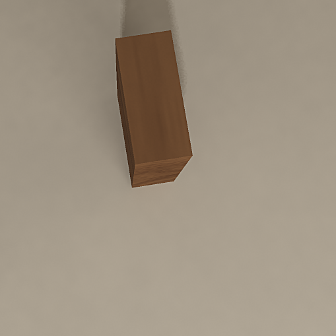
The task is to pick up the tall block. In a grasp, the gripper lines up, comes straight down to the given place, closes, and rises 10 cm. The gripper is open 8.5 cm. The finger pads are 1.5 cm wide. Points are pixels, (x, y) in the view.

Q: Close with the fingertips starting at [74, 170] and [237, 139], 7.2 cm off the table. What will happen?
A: It's held firmly, and lifts cleanly.
